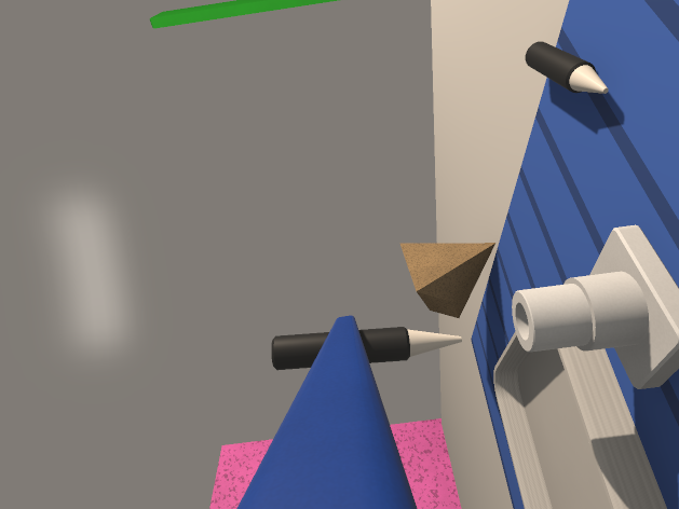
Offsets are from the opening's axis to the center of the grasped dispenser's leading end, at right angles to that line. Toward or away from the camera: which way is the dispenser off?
Toward the camera
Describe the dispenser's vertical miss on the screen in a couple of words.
Too far down
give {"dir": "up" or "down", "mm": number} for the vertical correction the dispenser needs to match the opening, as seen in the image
{"dir": "up", "mm": 3}
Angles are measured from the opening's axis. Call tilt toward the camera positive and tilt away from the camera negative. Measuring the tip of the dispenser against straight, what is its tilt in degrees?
-4°
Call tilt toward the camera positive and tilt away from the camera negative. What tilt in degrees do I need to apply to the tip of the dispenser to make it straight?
+4°
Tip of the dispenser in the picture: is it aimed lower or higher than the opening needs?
lower
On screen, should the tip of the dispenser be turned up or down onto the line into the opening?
up
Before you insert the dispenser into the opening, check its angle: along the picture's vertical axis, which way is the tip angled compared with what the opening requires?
Down
